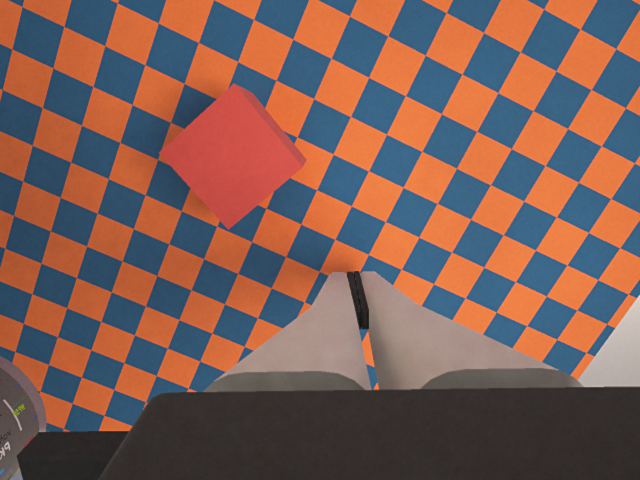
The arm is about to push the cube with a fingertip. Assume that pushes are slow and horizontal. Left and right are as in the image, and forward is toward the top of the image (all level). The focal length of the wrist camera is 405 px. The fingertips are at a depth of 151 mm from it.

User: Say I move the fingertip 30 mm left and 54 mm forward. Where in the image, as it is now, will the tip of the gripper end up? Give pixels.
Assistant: [267, 128]

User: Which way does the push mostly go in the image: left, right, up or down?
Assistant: up

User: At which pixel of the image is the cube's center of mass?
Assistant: [241, 156]

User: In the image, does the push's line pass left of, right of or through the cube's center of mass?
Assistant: Right of it

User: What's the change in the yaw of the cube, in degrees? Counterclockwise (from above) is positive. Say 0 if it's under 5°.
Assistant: 43
